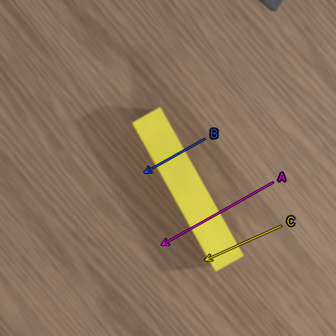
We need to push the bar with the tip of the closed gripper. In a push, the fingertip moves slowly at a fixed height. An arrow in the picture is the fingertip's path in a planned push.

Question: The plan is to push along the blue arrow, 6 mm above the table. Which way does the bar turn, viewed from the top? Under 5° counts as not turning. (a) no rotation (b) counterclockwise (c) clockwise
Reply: b
